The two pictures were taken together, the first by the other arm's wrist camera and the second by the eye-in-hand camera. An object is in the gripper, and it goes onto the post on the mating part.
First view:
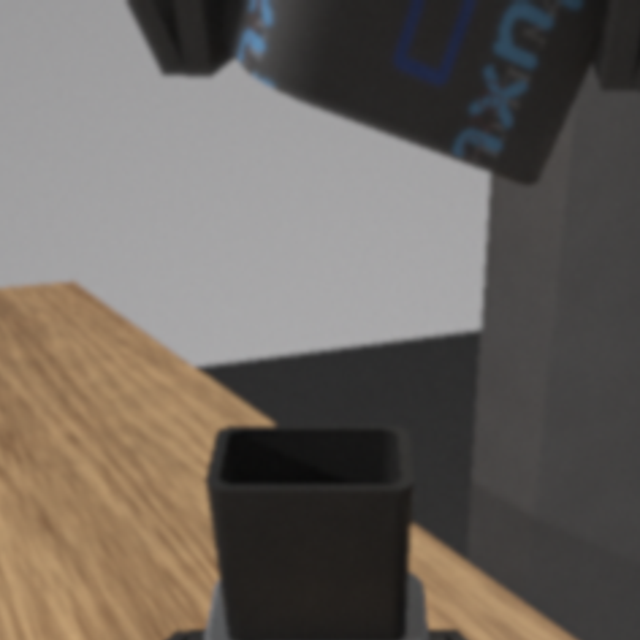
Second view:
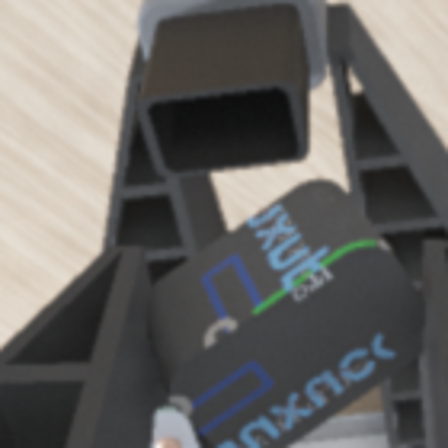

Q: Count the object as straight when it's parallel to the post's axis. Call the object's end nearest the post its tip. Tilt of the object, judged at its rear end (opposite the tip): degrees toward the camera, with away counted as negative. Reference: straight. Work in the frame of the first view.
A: -3°
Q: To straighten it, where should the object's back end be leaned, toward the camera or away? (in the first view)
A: It should be leaned toward the camera.
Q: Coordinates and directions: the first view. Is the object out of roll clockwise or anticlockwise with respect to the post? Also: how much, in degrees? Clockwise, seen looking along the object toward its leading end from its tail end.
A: Anticlockwise, 20°
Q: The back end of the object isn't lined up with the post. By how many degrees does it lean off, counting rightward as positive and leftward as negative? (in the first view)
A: +21°
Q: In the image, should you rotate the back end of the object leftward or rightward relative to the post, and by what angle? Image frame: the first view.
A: Leftward, 21°
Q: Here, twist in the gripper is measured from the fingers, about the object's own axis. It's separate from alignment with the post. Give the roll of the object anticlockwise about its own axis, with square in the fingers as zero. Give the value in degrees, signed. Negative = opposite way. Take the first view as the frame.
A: 28
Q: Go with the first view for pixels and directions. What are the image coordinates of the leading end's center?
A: (380, 113)
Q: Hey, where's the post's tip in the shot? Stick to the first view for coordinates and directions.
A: (311, 456)
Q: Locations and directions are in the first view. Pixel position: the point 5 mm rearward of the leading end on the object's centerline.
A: (406, 32)
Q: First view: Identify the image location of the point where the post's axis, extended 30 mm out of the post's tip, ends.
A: (294, 72)
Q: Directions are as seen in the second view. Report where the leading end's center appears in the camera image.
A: (267, 284)
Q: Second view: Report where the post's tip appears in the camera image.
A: (225, 131)
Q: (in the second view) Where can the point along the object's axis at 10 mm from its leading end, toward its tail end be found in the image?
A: (301, 346)
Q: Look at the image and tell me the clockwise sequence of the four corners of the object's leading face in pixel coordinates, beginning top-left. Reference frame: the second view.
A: (122, 303), (326, 161), (397, 266), (213, 394)
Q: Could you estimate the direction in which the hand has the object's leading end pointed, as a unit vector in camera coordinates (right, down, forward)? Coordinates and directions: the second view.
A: [-0.39, -0.54, 0.74]
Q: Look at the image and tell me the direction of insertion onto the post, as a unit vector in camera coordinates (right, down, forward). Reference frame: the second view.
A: [-0.05, -0.67, 0.74]
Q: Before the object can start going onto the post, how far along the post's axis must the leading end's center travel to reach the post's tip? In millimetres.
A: 27.5 mm
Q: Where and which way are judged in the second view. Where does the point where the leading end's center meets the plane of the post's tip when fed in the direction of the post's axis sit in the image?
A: (275, 123)
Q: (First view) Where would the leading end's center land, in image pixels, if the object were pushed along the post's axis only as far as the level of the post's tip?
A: (375, 454)
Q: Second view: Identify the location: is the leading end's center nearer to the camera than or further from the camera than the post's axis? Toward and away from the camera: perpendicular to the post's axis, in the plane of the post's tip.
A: Nearer
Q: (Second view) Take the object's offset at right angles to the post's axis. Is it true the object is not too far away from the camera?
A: Yes
